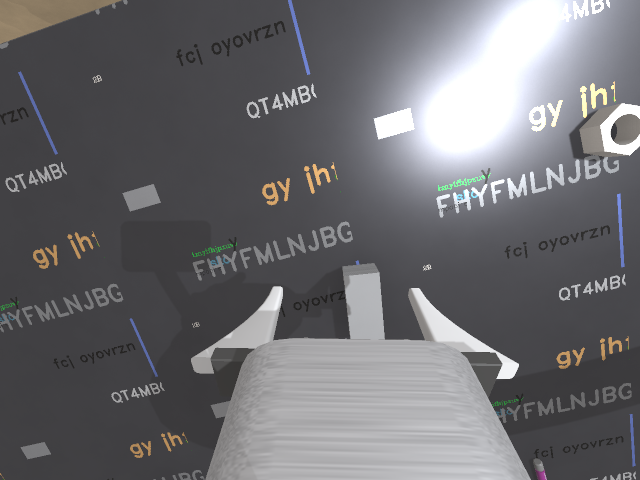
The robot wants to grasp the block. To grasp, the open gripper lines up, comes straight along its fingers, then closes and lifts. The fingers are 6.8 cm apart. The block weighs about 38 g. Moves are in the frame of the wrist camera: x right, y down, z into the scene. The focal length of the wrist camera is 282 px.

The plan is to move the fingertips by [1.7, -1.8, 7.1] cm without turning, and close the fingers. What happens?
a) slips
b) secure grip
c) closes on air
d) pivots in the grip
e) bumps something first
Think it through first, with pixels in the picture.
Open fingertips: [315, 252] and [401, 253]
Their height above the table: 1.5 cm
Way in: clear.
Between the pads: nothing. They close 0.6 cm to the side of it.
Answer: c
